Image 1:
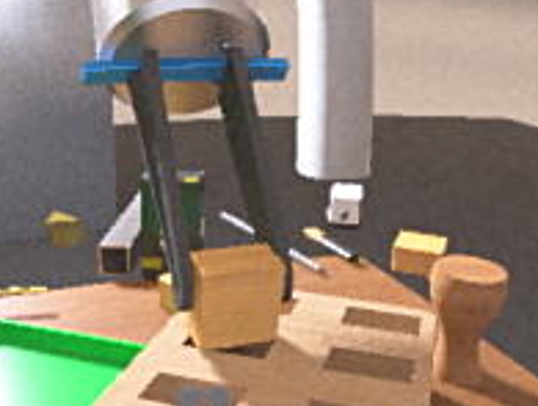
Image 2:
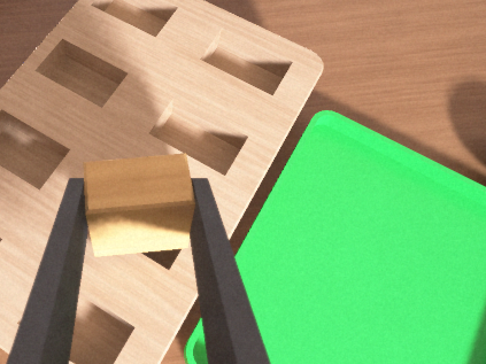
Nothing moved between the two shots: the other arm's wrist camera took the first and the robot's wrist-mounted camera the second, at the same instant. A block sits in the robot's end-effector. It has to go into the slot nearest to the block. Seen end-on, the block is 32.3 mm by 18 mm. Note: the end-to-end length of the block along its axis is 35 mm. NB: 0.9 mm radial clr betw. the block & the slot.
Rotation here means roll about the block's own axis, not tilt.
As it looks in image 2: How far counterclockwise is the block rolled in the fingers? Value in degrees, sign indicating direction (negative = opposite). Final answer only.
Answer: 6
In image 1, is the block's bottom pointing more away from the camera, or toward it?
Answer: Away
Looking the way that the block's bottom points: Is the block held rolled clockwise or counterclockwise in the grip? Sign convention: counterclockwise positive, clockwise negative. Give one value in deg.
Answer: 6
